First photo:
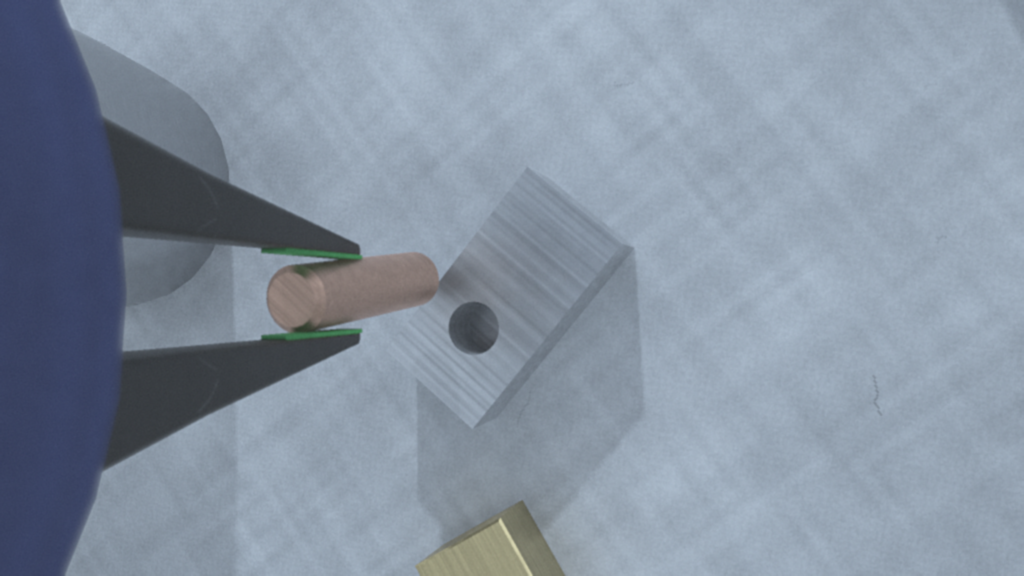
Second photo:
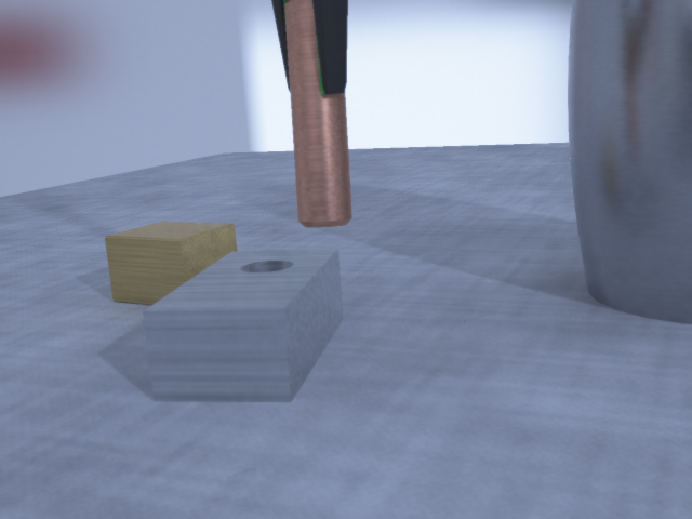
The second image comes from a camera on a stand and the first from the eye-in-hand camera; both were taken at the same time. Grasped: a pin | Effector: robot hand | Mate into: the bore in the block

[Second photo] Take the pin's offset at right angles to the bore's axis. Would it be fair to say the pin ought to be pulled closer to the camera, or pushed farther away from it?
pushed
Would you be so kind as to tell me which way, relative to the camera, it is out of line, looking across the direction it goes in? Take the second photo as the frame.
Toward the camera
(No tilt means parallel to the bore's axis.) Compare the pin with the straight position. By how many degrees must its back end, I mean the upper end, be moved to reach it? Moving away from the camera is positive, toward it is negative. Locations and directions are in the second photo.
-6°
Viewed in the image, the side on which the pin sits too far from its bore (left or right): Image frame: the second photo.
Right
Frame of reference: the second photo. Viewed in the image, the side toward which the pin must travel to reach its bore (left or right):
Left
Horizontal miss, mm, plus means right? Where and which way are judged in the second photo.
15.1 mm
